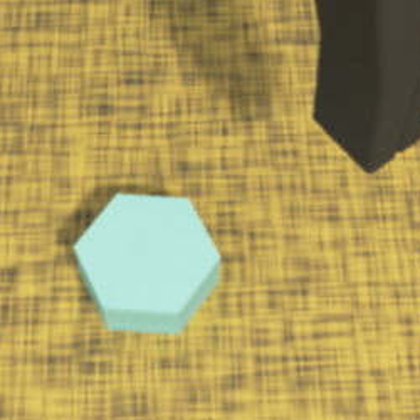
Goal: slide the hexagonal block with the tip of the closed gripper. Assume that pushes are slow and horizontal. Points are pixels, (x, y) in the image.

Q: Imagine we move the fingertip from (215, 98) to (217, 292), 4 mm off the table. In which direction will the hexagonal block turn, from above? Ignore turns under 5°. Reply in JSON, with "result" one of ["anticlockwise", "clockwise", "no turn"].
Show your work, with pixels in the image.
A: In the image, it goes mostly down.
The center of mass is at (147, 264). Projected to the push's height, it's at (148, 268).
The push's line passes right of the center of mass.
Pushing down, right of the center of mass, turns it clockwise.
Answer: {"result": "clockwise"}
